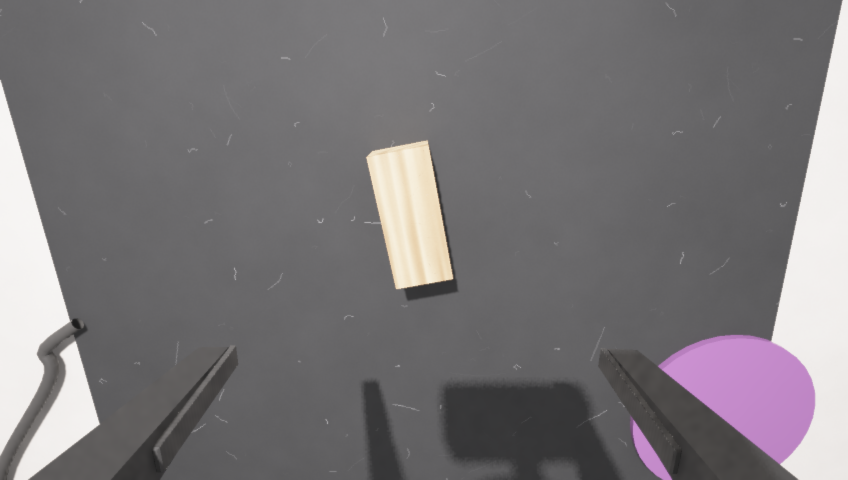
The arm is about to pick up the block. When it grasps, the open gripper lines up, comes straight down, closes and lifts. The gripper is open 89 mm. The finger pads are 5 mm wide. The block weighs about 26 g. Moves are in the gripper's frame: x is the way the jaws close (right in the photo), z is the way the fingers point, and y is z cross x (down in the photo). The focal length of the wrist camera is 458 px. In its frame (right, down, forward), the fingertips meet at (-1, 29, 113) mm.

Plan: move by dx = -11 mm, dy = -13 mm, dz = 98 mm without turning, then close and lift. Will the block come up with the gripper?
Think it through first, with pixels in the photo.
Open fingertips: (293, 210) and (494, 212)
Their height above the table: 29 mm
Way in: clear.
Between the pads: nothing. They close 4 mm short of it.
Answer: No.

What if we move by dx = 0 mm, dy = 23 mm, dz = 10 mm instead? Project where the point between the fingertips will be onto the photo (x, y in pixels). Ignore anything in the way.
(418, 408)

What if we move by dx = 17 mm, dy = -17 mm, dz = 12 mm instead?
(485, 275)

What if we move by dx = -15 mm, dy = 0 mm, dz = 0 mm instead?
(359, 355)

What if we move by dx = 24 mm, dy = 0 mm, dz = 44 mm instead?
(490, 286)

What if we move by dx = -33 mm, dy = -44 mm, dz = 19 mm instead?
(291, 163)

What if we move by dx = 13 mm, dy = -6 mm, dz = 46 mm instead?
(458, 268)

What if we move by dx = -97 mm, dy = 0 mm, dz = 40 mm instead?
(123, 288)

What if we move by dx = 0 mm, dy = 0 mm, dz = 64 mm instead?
(419, 266)
